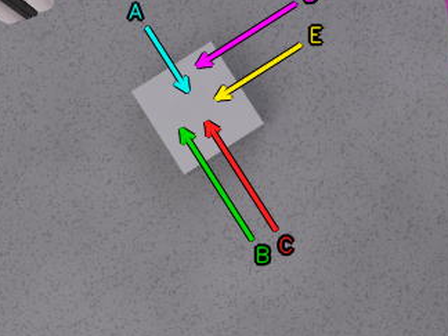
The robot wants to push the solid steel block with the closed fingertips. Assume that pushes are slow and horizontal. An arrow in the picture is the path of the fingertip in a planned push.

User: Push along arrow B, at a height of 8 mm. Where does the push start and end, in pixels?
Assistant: From (251, 239) to (182, 130)

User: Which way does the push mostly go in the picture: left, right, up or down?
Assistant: up

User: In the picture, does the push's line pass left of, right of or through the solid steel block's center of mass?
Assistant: Left of it

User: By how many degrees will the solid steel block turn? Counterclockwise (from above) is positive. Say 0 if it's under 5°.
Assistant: -25
